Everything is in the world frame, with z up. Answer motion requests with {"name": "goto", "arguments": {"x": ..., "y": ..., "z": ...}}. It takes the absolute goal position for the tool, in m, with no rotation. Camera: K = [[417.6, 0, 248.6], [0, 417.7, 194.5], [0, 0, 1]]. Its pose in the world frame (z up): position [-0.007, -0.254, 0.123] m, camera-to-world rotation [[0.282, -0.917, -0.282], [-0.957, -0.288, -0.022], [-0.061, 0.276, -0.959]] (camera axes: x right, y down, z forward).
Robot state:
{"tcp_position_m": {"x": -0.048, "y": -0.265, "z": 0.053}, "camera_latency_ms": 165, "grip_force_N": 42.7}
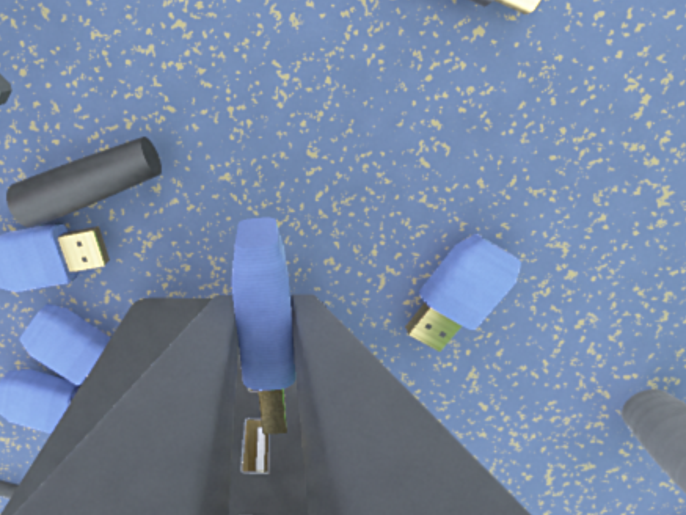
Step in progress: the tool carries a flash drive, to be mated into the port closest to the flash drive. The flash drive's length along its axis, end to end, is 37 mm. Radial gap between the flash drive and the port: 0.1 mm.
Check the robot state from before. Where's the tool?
{"x": -0.048, "y": -0.265, "z": 0.053}
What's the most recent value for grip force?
42.7 N
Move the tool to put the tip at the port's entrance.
{"name": "goto", "arguments": {"x": -0.057, "y": -0.264, "z": 0.054}}
